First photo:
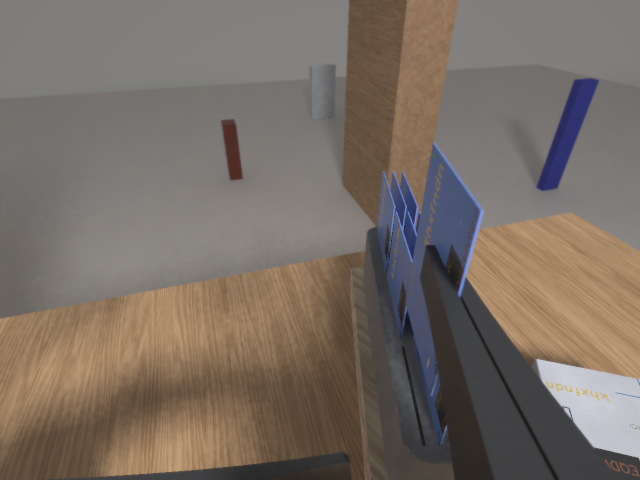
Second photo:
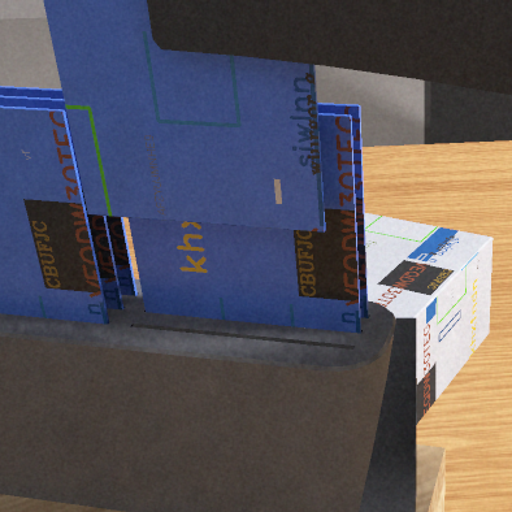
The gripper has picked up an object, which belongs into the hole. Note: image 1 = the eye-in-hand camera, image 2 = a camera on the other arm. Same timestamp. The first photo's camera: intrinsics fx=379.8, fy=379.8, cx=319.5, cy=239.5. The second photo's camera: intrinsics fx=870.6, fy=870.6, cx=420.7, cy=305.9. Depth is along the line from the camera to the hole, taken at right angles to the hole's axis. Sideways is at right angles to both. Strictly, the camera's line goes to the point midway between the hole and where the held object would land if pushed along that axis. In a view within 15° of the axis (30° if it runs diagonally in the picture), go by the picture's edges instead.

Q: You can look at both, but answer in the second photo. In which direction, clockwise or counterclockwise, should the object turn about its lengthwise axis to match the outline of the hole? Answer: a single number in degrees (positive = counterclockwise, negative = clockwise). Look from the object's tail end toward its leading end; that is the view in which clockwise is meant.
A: -1
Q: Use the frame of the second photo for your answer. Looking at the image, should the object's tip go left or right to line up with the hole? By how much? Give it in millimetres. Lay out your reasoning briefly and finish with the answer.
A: Leading end at (204,222), hole at (240,336)
Gap along the axis ≈ 28.6 mm
Pushed straight in, it lands at (220,335)
Its miss has a component of 19.9 px left
Scale that way ≈ 4.41 px/mm
Offset = 19.9 / 4.41 = 4.5 mm
So: 4.5 mm right
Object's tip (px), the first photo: (417,343)
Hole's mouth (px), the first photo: (412,390)
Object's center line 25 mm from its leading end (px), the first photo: (425,304)
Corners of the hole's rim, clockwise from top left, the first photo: (401,347), (404,347), (425,444), (422,444)
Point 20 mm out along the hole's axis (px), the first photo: (418,364)
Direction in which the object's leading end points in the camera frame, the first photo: [0.00, 0.83, 0.56]
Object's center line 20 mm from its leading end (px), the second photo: (192,133)
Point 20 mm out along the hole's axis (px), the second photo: (230,258)
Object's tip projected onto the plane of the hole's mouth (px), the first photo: (409,381)
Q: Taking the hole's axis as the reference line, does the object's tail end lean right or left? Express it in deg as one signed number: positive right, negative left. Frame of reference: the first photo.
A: 0
